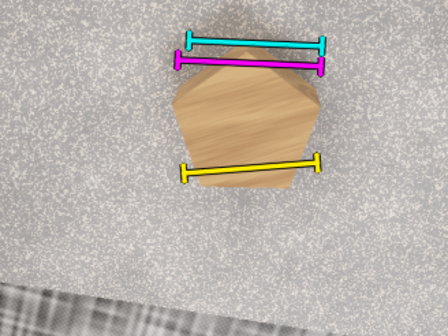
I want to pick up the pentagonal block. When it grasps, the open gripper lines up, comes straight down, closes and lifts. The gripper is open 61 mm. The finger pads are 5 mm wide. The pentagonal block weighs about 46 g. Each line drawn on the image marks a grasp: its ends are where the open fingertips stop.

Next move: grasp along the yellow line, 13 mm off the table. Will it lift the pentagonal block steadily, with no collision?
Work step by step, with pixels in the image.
Open fingertips: (183, 173) and (317, 162)
Way in: clear.
The fingers overlap it by 17 mm from their tips.
Width at the pads: 41 mm
Once gripped, the pads press on it about 20° from head-on.
Weight: about 46 g
Center of mass: (246, 118), 25 mm horizontally from the middle of where it's gripped
The pads can hold that.
Answer: Yes
